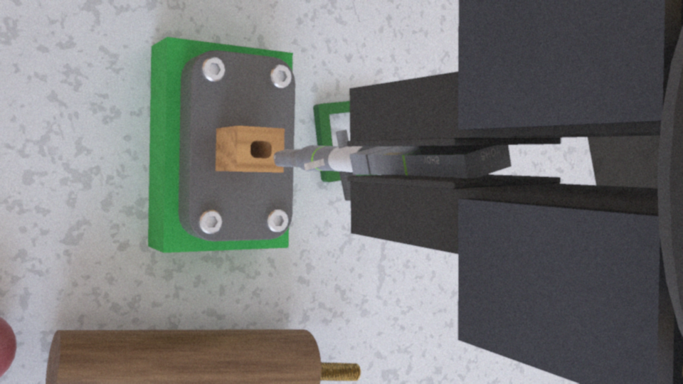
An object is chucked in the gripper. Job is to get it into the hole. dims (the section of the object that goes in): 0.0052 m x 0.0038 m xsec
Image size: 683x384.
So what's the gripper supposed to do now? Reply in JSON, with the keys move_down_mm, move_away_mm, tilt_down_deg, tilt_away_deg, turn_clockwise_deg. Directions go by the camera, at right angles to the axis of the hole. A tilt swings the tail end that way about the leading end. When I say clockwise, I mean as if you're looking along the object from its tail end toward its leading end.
{"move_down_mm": -2.3, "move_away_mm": -3.4, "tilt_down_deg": -1, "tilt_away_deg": -1, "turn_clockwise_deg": 15}
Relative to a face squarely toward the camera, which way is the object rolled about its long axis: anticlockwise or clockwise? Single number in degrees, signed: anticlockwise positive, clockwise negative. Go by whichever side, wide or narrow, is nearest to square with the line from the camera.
13.8
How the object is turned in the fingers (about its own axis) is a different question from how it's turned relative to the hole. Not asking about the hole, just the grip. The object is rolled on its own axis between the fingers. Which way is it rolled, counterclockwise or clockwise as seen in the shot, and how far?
Counterclockwise, 12.1°
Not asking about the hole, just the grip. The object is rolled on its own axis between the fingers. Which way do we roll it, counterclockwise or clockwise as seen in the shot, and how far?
Clockwise, 12.1°
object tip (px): (282, 157)
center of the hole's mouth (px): (261, 149)
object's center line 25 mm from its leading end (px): (333, 158)
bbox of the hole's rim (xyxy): [250, 140, 271, 158]
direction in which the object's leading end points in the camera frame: [-0.52, -0.05, 0.85]
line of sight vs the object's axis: 26.4°
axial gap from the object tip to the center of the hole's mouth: 6 mm
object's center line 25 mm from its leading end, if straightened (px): (332, 156)
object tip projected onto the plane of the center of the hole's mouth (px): (273, 157)
